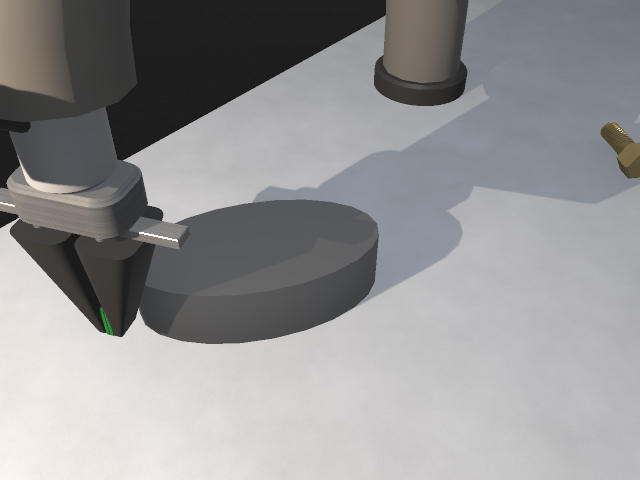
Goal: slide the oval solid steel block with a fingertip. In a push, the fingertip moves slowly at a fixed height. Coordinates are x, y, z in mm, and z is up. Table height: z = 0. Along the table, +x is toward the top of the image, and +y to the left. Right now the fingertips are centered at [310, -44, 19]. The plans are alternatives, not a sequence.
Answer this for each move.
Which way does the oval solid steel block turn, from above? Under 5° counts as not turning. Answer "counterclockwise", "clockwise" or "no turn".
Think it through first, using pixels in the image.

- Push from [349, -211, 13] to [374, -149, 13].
Center of mass: [259, 268]
Path: [400, 286] to [303, 259]
Looking along the push, its line passes 26 mm right of the center of mass.
Pushing on the right turns it counterclockwise.
Answer: counterclockwise

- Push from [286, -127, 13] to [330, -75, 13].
Center of mass: [259, 268]
Path: [260, 365] to [180, 306]
Looking along the push, its line passes 51 mm left of the center of mass.
Pushing on the left turns it clockwise.
Answer: clockwise

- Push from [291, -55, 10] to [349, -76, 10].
Center of mass: [259, 268]
Path: [134, 360] to [187, 288]
Looking along the push, its line passes 40 mm left of the center of mass.
Pushing on the left turns it clockwise.
Answer: clockwise
